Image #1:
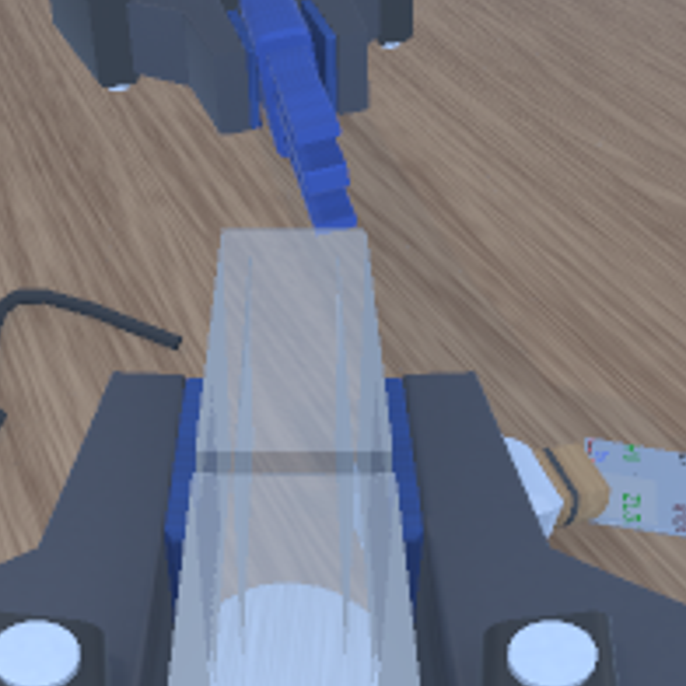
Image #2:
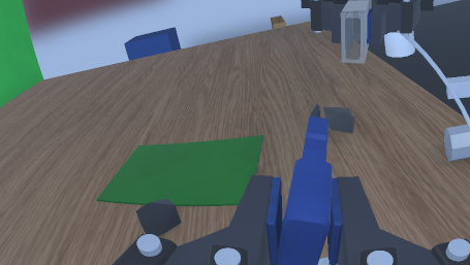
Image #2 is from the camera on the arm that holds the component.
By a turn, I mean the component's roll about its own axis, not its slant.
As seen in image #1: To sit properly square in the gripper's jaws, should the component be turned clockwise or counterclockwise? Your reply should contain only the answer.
clockwise
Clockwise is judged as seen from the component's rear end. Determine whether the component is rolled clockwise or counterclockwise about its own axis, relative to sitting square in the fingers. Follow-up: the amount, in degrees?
clockwise, 7°
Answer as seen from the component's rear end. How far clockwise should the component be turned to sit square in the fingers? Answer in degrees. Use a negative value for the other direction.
-7
